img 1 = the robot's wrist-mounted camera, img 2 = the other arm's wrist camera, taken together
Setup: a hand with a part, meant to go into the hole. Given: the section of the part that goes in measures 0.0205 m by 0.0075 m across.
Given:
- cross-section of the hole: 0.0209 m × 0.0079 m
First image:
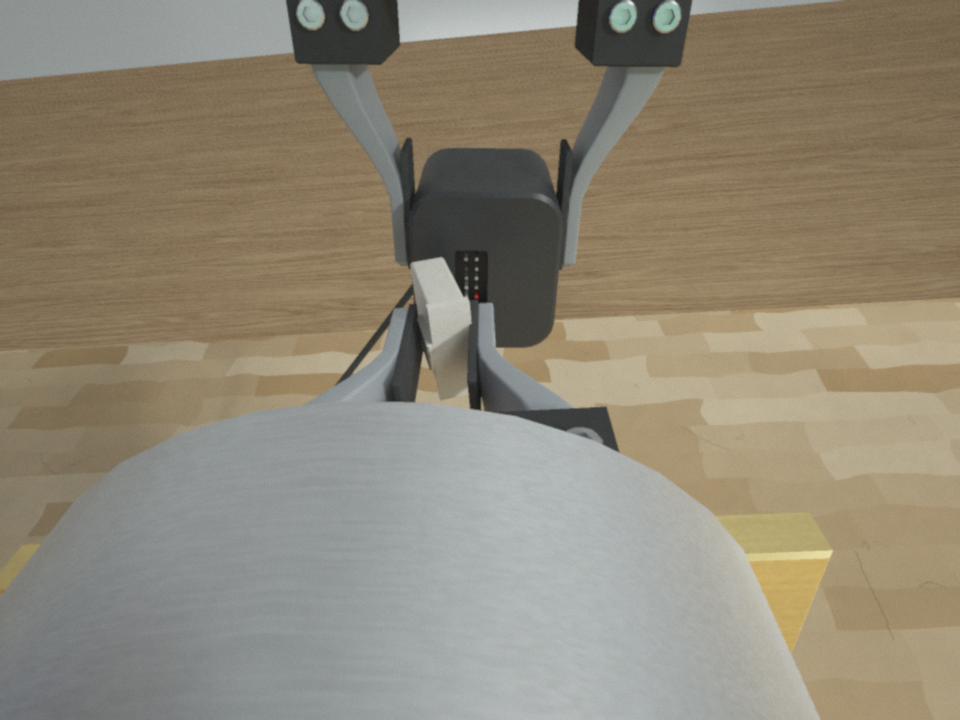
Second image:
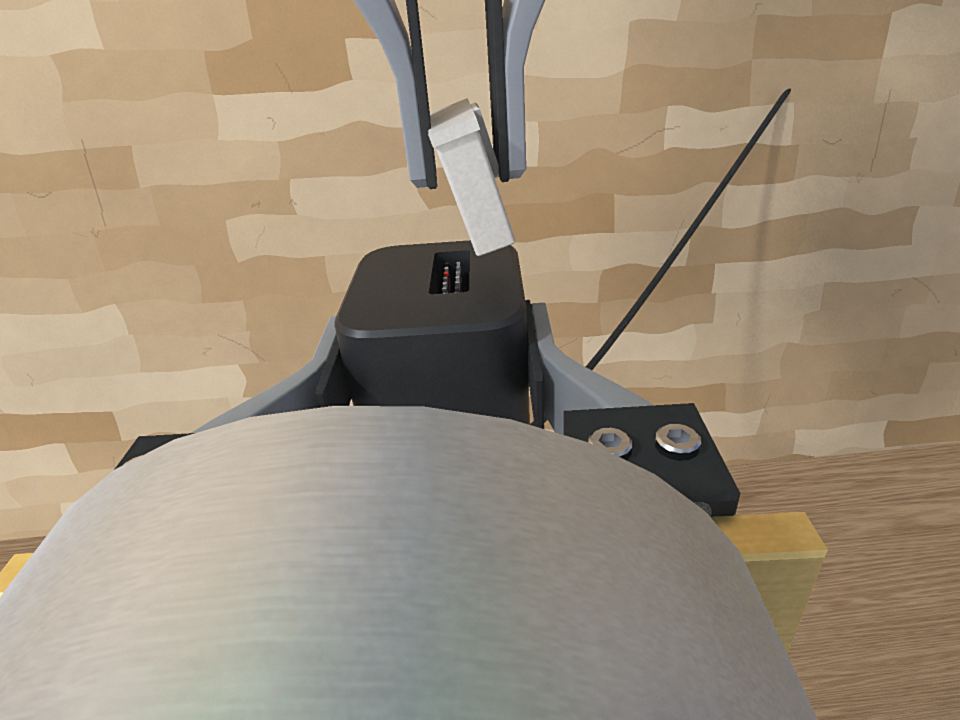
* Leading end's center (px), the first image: (432, 300)
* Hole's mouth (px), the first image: (471, 290)
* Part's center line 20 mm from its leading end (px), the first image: (451, 347)
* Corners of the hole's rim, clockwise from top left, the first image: (454, 250), (488, 250), (487, 327), (455, 327)
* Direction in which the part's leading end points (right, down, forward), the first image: [-0.26, -0.55, 0.79]
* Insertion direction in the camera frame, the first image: [0.01, -0.57, 0.82]
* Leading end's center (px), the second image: (491, 231)
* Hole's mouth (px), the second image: (450, 270)
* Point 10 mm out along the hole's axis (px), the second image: (445, 223)
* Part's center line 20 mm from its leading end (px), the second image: (454, 129)
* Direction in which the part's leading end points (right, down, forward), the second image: [0.33, 0.79, 0.51]
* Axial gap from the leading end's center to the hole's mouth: 8 mm
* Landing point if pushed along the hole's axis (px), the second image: (493, 271)
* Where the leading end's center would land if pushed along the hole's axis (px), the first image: (434, 282)

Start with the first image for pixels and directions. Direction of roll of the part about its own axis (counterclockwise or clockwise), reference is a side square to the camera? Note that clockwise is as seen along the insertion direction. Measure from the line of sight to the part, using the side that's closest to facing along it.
Clockwise

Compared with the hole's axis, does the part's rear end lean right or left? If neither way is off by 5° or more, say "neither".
Right

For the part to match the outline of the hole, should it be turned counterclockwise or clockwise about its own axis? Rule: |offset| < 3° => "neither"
Clockwise

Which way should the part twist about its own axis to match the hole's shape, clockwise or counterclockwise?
Clockwise

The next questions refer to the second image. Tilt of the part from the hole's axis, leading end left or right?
Right

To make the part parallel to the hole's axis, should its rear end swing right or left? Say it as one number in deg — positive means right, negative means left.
+15
